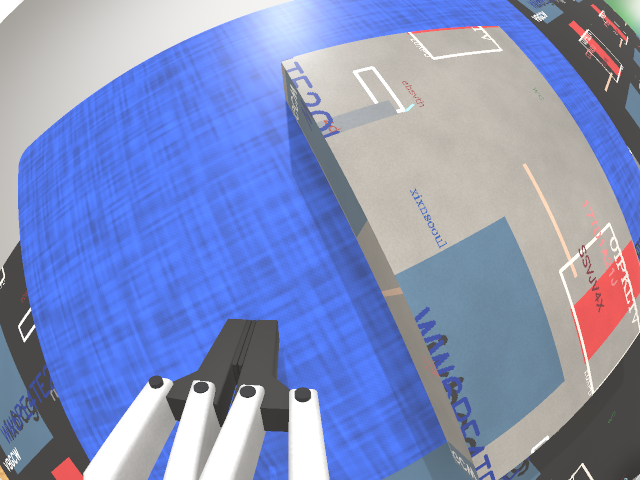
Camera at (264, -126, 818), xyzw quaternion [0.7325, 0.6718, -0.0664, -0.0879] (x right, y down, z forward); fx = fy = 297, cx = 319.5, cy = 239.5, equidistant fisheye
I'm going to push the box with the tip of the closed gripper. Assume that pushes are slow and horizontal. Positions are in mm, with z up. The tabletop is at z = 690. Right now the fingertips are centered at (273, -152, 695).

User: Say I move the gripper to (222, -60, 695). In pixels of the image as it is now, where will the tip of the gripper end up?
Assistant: (444, 198)

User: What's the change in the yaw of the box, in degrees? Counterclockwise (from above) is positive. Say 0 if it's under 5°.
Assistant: -13
